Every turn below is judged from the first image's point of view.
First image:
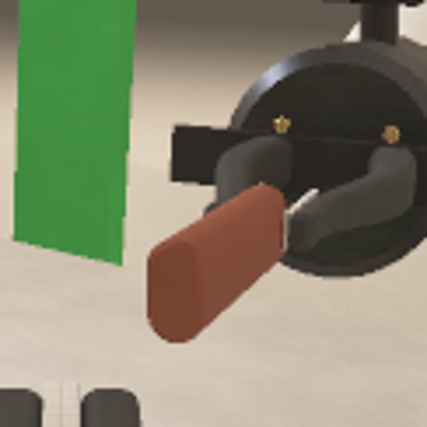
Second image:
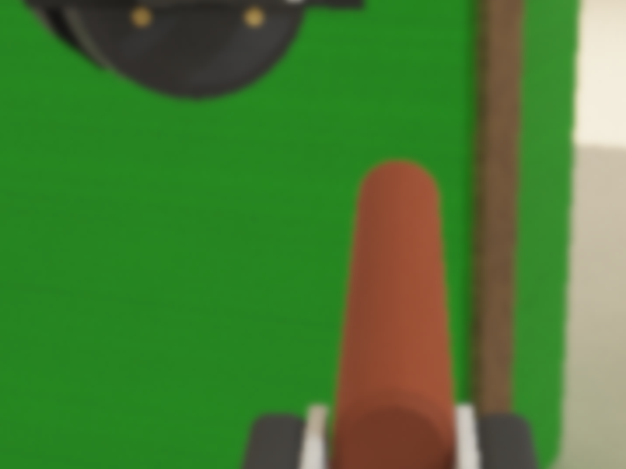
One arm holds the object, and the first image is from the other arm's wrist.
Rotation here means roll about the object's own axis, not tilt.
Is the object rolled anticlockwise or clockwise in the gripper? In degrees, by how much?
anticlockwise, 5 deg
